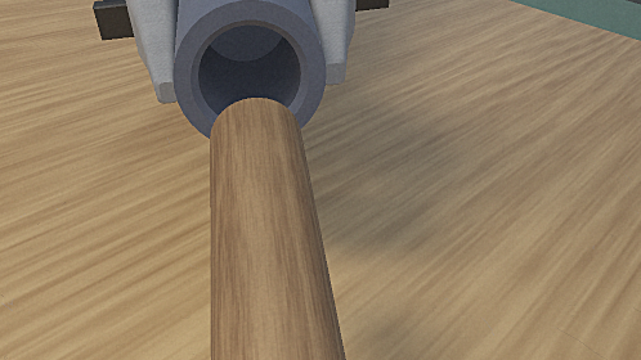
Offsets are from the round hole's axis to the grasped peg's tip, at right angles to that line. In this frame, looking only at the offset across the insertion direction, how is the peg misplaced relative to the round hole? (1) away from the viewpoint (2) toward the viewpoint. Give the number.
1

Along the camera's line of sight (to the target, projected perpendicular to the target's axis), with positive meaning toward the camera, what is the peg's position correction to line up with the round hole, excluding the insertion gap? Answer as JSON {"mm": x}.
{"mm": 2}

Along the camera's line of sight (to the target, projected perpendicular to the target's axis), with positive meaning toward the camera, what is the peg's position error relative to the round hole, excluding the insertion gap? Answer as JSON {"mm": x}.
{"mm": -2}
